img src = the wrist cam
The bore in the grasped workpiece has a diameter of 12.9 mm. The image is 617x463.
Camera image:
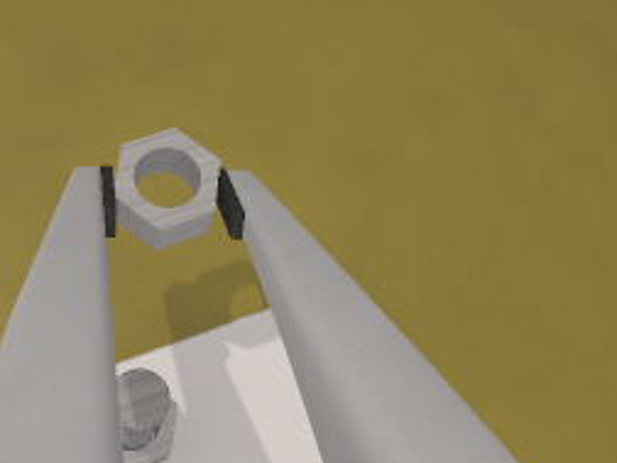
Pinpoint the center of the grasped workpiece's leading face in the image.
(163, 200)

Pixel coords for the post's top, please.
(140, 397)

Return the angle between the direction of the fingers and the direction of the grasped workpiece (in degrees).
49.5 degrees

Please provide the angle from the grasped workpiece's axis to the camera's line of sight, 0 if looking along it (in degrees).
26.2 degrees

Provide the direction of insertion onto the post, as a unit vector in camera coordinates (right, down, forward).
[-0.04, 0.44, 0.90]

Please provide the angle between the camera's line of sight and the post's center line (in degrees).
13.7 degrees

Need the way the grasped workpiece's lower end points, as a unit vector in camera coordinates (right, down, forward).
[0.00, 0.43, 0.91]

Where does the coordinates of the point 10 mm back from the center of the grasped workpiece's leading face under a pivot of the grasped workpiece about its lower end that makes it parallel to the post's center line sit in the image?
(169, 177)

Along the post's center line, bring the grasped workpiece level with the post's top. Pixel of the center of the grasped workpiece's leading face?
(161, 208)

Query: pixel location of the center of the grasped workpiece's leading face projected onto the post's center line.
(142, 393)

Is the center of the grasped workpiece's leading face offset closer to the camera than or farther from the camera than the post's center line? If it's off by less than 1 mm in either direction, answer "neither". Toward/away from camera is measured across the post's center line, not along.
Farther

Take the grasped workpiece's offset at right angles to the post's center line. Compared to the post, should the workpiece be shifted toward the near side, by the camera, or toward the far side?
Toward the near side, 39.0 mm.
